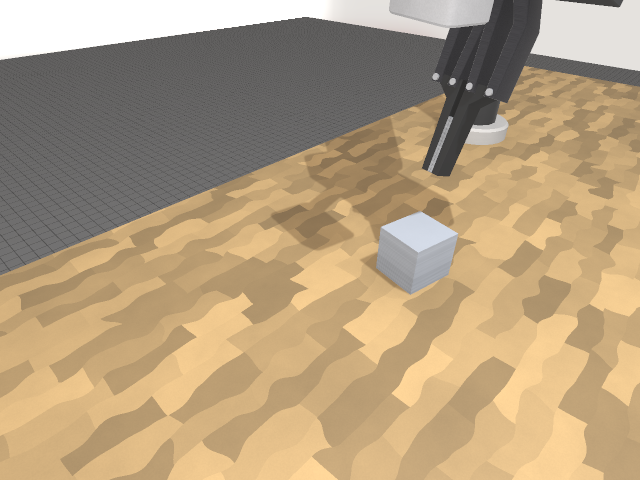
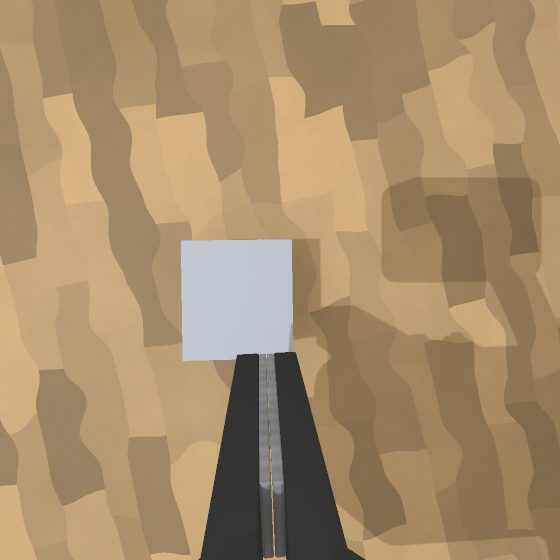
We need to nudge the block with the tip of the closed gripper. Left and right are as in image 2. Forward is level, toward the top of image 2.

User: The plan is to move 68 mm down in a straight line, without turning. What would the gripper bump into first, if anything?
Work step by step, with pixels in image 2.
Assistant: Path of the gripper's tip: (267, 380) to (265, 340)
Height above the table: 78 mm to 11 mm
After 38 mm, a finger hits the block at (287, 358).
Answer: The block
